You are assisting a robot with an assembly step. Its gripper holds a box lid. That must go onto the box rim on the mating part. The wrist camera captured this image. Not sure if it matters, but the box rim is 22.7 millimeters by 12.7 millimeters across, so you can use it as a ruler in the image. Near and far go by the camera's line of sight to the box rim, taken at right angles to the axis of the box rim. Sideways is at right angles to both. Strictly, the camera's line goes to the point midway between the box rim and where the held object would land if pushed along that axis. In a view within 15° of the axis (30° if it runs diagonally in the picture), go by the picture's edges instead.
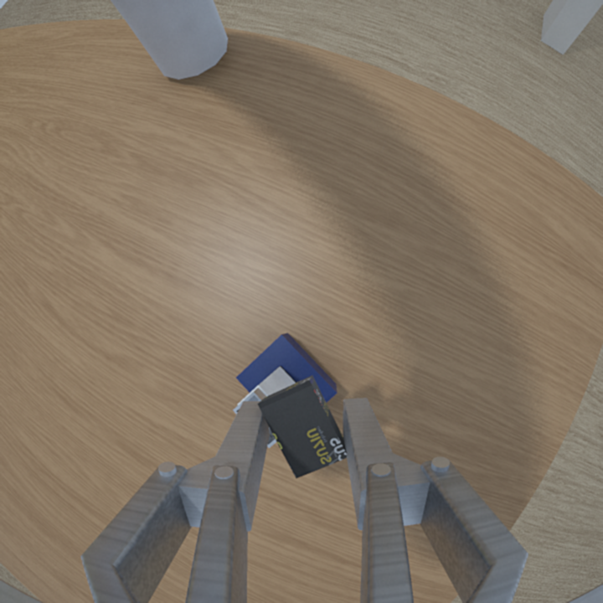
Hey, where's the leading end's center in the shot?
(306, 421)

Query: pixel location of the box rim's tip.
(261, 420)

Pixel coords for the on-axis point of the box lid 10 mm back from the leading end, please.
(303, 428)

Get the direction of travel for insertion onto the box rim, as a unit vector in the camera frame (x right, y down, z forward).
[0.08, 0.06, 0.99]

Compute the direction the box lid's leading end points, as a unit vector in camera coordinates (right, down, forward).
[0.10, 0.10, 0.99]

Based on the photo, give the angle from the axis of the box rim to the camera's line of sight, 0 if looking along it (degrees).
19.9°

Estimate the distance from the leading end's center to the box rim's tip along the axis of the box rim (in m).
0.018 m

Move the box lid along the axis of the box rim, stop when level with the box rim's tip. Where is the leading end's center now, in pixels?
(309, 409)

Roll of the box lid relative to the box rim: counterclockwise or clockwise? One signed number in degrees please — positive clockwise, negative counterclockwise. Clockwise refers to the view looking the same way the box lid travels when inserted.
17.2

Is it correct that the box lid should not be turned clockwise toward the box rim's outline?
Yes

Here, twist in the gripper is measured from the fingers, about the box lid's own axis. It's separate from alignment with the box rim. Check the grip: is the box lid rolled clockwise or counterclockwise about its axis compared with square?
Counterclockwise

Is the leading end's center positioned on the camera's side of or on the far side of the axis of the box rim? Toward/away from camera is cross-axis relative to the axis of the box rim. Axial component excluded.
Camera's side

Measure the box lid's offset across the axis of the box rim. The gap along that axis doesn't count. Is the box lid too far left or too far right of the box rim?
right
